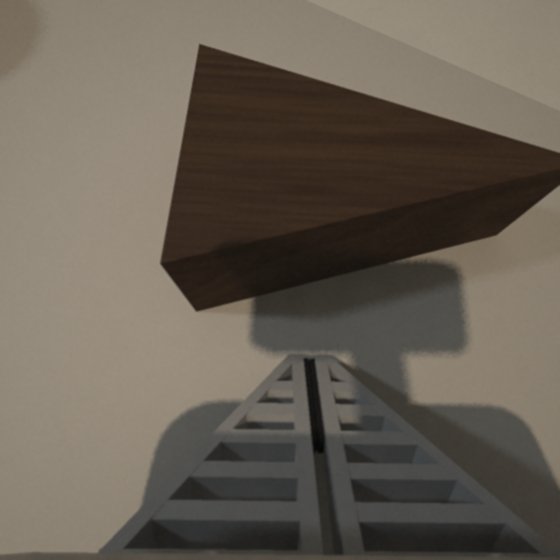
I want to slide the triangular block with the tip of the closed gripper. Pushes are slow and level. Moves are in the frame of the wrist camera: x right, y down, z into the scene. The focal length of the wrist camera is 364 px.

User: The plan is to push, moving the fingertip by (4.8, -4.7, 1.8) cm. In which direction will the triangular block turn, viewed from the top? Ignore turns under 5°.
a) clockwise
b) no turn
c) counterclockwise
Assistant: c

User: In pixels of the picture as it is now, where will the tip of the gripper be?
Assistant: (447, 211)

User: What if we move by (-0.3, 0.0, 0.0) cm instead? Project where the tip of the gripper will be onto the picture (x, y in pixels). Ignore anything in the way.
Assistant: (299, 364)
